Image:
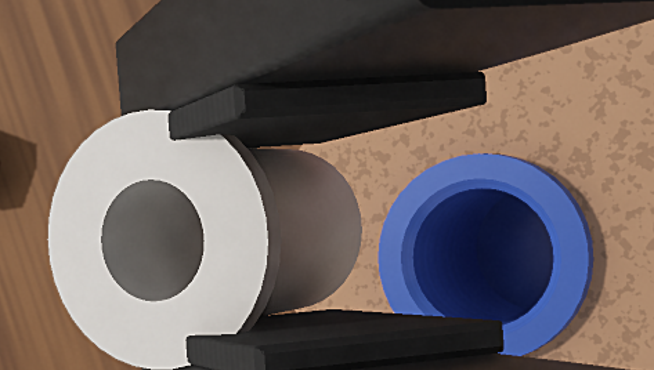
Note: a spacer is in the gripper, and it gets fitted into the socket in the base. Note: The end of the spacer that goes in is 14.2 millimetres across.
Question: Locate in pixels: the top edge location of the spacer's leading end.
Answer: (276, 150)

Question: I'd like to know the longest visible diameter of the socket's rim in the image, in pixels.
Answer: 141 px

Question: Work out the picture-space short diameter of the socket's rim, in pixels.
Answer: 139 px

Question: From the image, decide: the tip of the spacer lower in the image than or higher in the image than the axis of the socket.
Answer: Higher

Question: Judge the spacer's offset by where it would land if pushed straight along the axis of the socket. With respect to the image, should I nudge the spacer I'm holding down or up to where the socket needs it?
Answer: down

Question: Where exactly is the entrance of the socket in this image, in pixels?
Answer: (477, 258)

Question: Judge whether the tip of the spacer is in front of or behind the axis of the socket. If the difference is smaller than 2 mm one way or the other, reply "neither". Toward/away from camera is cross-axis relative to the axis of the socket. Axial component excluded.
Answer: In front

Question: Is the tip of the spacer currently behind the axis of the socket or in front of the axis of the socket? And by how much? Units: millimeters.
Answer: In front, 3.1 mm

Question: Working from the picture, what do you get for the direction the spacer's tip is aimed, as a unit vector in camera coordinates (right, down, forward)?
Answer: [0.59, -0.08, 0.81]

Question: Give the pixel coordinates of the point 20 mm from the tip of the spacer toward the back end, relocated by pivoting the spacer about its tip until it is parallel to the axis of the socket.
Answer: (166, 239)

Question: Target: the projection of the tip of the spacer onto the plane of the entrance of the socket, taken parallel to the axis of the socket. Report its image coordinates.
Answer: (496, 212)

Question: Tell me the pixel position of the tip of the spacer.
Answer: (286, 229)

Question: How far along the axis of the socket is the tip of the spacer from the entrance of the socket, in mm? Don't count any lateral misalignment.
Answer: 60.0 mm

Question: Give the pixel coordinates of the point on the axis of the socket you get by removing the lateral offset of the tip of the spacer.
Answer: (262, 296)

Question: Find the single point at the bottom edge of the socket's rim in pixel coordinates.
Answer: (486, 328)
